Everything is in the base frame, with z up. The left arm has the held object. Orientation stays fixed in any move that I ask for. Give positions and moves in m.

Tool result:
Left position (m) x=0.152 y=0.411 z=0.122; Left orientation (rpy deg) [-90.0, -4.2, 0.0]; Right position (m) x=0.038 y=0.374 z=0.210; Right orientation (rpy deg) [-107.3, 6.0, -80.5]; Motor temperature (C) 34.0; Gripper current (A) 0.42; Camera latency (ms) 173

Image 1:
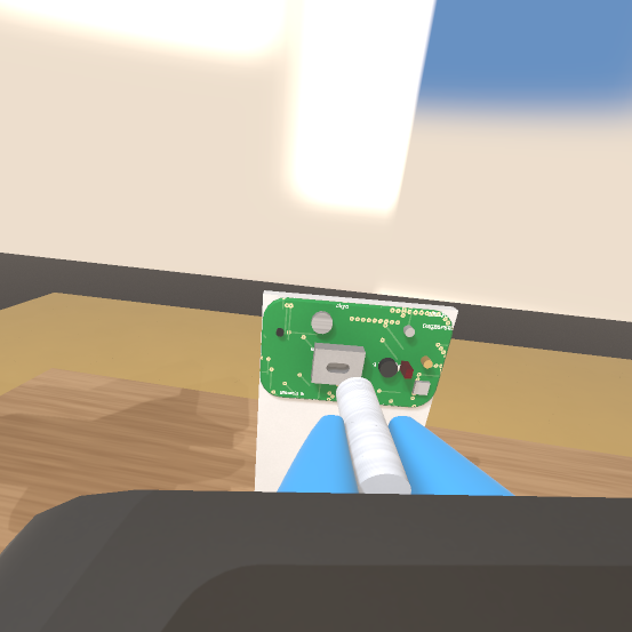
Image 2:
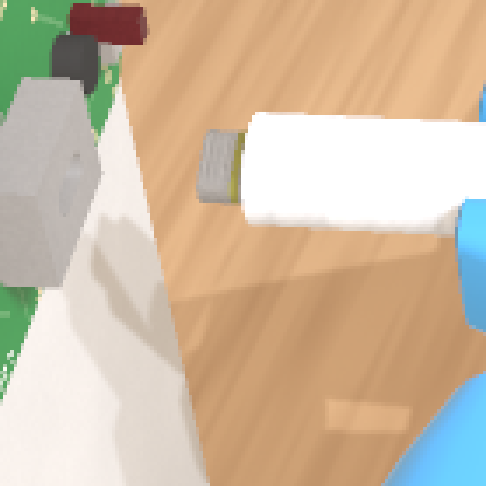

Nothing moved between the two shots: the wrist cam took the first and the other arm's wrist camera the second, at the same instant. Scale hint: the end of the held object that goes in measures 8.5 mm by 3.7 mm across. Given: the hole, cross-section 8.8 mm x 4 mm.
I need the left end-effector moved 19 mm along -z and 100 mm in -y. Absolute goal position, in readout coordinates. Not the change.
x=0.152 y=0.311 z=0.103
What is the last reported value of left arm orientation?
[-90.0, -4.2, 0.0]
